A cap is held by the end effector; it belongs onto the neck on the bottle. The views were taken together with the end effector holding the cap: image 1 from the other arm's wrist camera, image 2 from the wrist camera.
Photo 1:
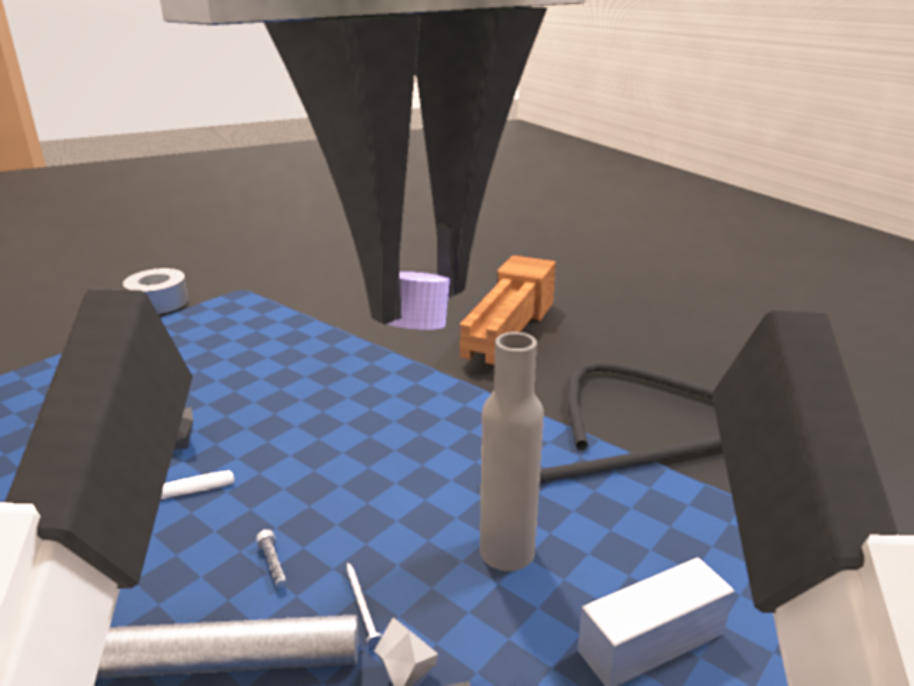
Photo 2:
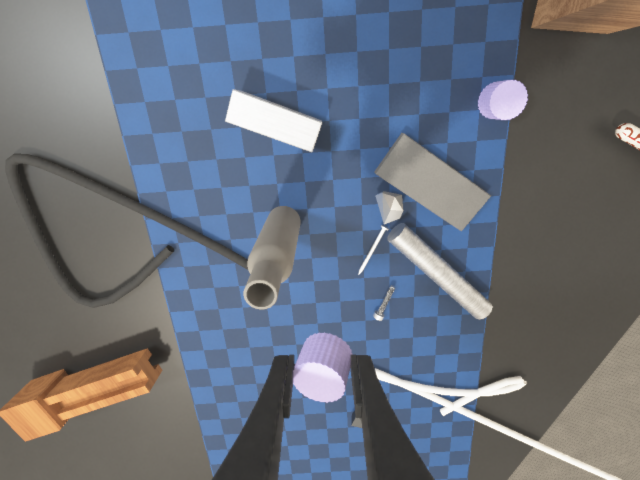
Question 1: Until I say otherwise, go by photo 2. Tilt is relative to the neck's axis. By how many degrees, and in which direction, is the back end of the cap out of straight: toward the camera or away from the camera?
9°, away from the camera
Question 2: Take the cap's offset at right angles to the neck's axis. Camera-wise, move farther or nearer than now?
Nearer
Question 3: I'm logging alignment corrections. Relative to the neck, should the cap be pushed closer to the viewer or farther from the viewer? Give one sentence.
It should be pushed closer to the viewer.
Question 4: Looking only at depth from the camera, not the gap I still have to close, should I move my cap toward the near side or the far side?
Toward the near side.
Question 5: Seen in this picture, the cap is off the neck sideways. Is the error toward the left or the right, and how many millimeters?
Toward the right, 30.5 mm
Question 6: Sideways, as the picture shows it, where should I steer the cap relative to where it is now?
Further left
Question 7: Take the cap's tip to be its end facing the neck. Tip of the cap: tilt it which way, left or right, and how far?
14° to the left
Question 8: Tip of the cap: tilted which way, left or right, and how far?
14° to the right
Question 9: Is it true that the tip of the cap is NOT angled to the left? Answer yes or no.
yes
